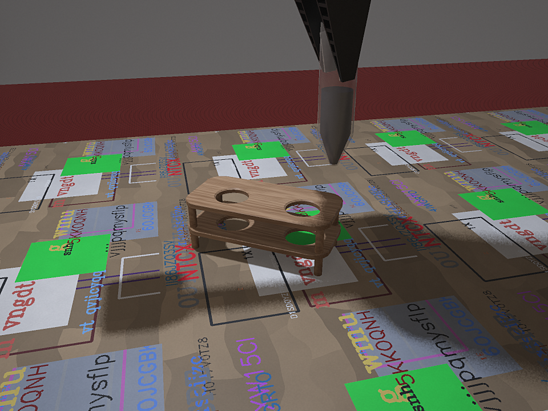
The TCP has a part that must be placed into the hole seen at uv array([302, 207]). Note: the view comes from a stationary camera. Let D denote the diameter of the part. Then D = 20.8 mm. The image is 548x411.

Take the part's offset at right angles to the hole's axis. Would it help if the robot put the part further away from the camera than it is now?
No
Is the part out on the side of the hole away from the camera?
Yes
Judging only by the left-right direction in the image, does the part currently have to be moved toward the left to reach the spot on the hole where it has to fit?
Yes
